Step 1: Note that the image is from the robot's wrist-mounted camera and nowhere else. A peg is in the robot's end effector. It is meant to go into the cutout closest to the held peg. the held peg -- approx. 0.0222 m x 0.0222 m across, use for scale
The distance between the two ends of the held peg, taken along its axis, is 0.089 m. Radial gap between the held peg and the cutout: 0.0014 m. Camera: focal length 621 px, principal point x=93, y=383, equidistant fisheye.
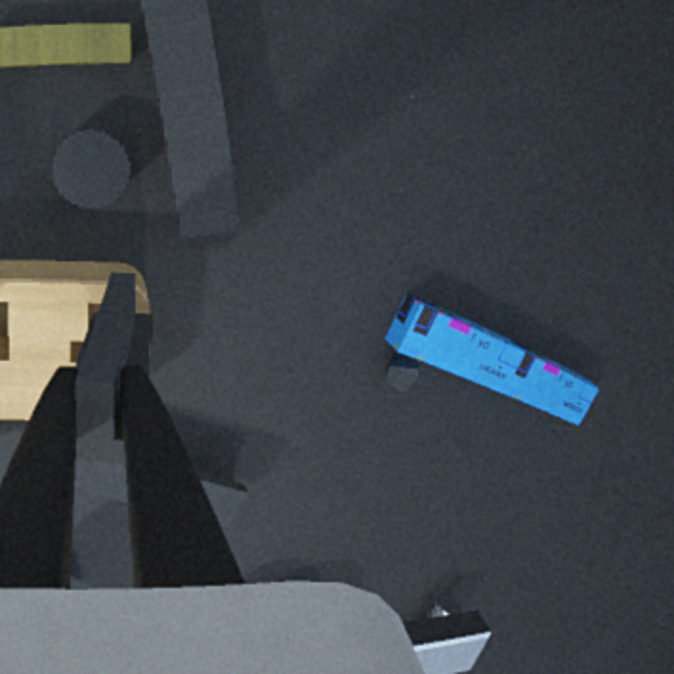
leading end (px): x=123, y=301
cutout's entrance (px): x=102, y=334
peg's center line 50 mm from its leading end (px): x=110, y=356
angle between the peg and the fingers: 7 degrees
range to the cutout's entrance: 23.7 cm
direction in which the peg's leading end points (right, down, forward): [0.12, -0.45, 0.89]
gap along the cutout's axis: 2.9 mm
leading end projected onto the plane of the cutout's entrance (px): x=122, y=298
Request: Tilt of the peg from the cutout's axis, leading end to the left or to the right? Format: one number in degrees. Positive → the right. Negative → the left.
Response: 7
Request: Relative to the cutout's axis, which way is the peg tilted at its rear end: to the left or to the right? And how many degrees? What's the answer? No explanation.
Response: left, 7 degrees
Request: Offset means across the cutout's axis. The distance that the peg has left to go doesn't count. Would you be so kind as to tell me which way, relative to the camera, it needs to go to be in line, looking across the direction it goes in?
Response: Away from the camera
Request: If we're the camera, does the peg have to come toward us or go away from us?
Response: away from us
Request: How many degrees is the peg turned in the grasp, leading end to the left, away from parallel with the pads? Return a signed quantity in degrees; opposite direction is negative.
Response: -7
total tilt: 7 degrees
